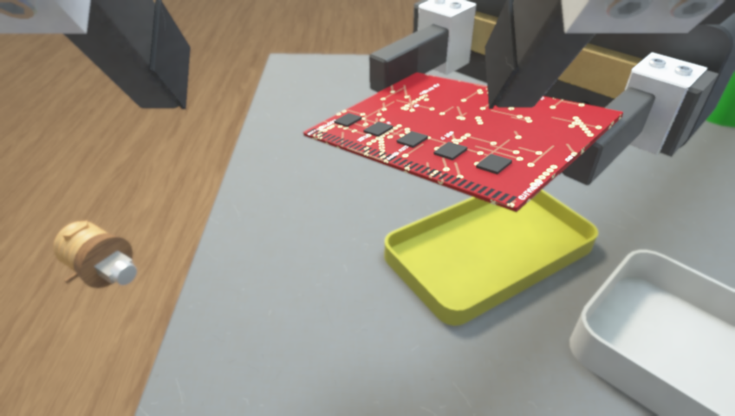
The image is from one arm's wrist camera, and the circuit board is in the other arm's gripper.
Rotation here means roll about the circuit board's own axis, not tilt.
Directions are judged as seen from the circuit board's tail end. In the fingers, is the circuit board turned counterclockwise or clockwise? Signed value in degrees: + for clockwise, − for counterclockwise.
+10
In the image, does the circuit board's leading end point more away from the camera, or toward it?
Toward
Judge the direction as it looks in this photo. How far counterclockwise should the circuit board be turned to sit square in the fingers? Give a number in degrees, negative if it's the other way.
-10
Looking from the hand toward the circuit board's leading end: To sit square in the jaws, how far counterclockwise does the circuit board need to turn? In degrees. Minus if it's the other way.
+10
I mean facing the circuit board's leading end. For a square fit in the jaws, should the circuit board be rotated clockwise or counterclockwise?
Clockwise
